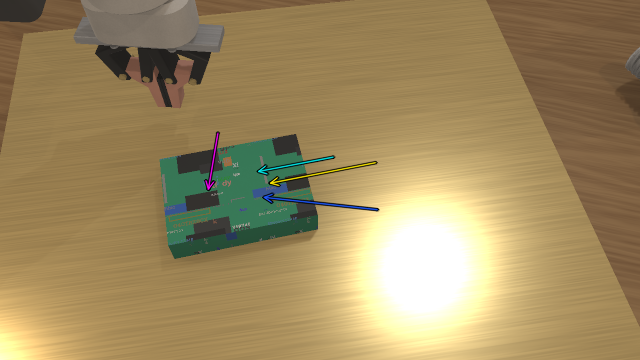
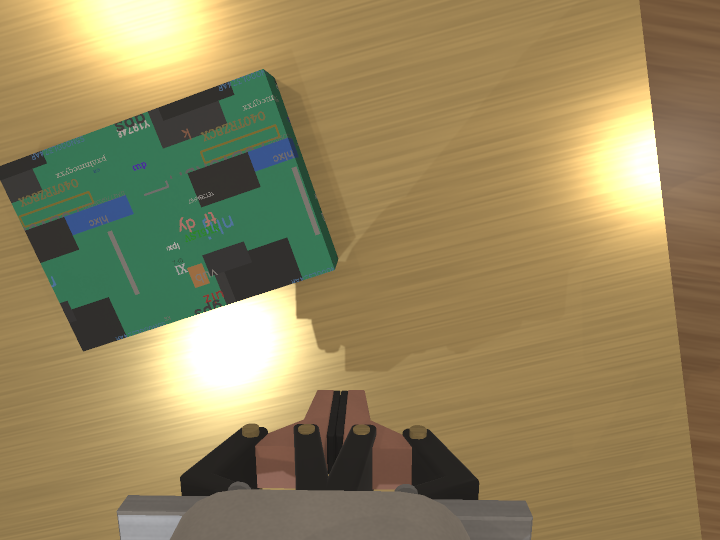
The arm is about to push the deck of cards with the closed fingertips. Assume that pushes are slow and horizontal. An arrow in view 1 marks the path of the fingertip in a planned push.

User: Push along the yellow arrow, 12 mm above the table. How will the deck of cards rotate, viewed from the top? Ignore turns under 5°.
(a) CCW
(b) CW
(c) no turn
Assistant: c
